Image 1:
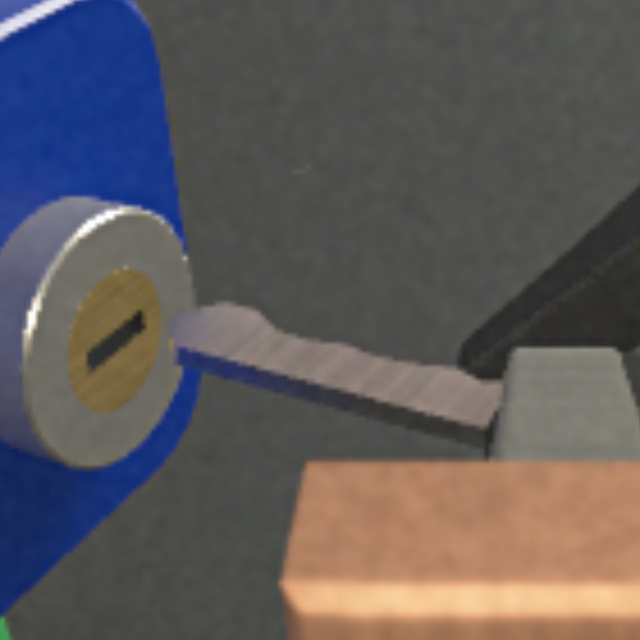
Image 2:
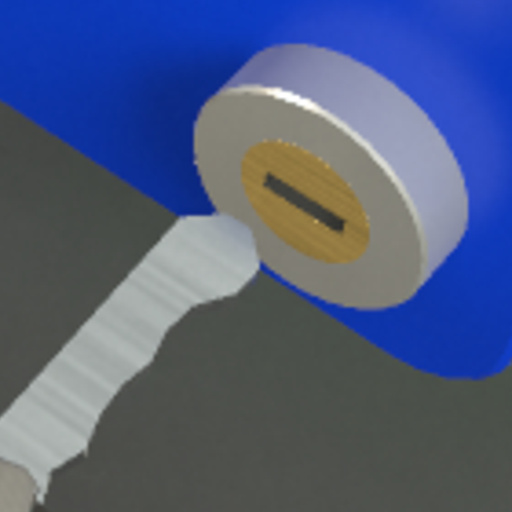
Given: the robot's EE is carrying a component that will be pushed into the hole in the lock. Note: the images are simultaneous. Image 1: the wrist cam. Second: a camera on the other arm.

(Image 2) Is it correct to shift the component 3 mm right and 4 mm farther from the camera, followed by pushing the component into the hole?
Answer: Not yet. Tilt the component's tail end 2.3 degrees left, pivoting on its tip. Roll it 2.5 degrees counterclockwise, as seen from its tail end. Then make that move, and slide it straight in.
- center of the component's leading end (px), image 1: x=176, y=326
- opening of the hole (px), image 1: x=116, y=341
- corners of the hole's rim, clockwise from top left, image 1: x=85, y=353, x=141, y=308, x=145, y=329, x=89, y=374
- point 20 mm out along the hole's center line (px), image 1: x=280, y=386
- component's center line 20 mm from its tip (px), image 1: x=361, y=374
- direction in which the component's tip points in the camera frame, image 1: [-0.92, -0.24, 0.33]
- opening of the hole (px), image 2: x=304, y=203
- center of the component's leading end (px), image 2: x=237, y=227
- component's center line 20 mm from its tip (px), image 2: x=108, y=375
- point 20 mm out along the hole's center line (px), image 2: x=177, y=336
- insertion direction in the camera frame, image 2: [0.65, -0.60, 0.47]
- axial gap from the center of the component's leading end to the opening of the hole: 10 mm
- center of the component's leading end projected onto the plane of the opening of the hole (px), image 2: x=298, y=164
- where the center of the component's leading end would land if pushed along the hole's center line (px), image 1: x=99, y=305
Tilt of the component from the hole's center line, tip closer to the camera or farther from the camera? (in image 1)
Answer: closer
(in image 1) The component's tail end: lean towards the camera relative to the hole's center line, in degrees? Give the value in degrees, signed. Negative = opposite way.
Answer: -2.5
